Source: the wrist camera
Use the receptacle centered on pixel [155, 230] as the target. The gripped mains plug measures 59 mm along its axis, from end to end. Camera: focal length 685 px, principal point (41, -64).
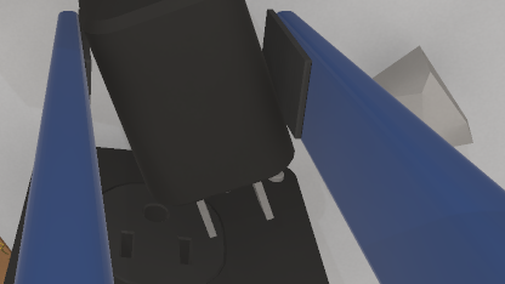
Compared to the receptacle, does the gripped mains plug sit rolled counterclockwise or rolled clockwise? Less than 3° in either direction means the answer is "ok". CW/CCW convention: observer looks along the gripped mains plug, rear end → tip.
Counterclockwise
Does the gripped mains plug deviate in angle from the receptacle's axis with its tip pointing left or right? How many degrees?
Right, 21°
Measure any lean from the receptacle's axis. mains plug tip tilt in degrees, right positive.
21
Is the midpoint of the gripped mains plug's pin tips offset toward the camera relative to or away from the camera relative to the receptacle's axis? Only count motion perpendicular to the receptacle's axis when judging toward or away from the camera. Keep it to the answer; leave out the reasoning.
Away
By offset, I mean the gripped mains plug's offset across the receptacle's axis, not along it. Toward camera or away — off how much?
6 mm away from the camera.
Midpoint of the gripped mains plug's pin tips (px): (232, 203)
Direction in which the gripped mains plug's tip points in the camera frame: [0.37, 0.89, 0.26]
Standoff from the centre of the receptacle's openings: 6 mm
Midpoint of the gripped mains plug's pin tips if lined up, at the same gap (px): (157, 207)
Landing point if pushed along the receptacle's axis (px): (229, 226)
